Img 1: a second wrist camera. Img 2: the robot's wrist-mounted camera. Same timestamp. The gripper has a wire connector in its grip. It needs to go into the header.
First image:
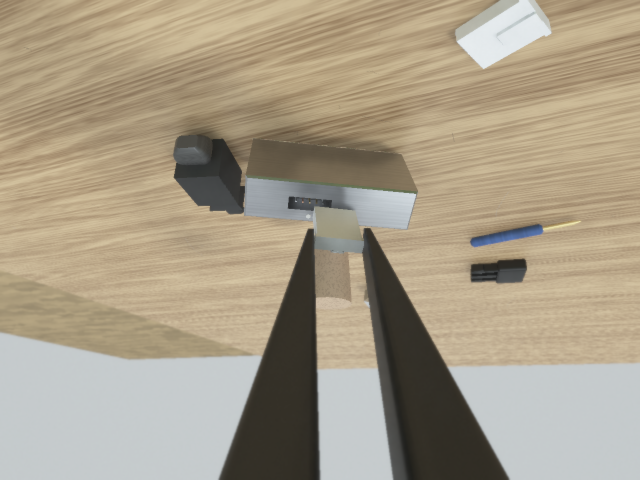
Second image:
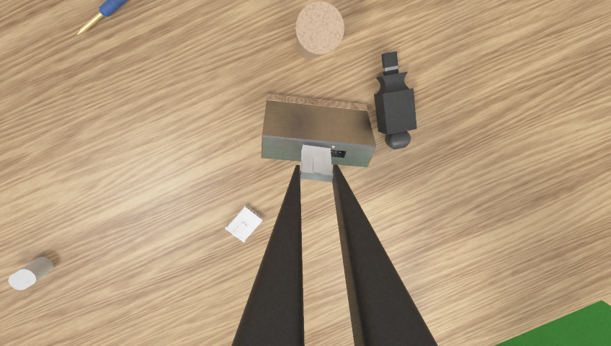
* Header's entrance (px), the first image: (309, 204)
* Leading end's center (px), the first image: (333, 213)
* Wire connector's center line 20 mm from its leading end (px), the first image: (338, 238)
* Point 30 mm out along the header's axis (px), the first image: (311, 244)
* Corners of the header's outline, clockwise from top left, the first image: (288, 196), (332, 200), (330, 212), (287, 208)
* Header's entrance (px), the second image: (331, 153)
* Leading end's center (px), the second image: (315, 149)
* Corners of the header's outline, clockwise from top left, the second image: (318, 148), (346, 151), (344, 157), (316, 155)
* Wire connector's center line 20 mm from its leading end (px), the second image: (316, 171)
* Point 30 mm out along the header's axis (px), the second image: (335, 187)
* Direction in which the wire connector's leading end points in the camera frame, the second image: [0.01, -0.73, 0.68]
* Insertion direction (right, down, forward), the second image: [-0.02, -0.72, 0.69]
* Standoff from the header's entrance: 1 mm
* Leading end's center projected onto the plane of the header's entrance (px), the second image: (315, 148)
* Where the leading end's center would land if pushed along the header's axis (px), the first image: (333, 212)
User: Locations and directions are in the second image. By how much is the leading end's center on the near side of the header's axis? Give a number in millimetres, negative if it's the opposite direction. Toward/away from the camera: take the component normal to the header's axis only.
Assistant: 5
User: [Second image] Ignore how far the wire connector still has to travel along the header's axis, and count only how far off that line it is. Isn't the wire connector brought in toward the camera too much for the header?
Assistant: Yes
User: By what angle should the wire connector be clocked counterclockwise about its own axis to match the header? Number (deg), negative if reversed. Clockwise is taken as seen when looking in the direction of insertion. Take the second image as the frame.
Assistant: 2
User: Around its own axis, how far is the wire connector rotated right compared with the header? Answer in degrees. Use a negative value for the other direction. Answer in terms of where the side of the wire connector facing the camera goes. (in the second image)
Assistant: 2
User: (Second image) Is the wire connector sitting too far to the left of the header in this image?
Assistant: Yes
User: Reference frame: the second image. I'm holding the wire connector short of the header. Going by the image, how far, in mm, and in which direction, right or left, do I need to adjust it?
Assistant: 10 mm, right
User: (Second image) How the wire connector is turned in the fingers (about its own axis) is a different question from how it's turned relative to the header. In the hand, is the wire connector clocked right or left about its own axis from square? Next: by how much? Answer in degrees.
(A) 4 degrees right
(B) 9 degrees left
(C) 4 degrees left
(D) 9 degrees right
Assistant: D
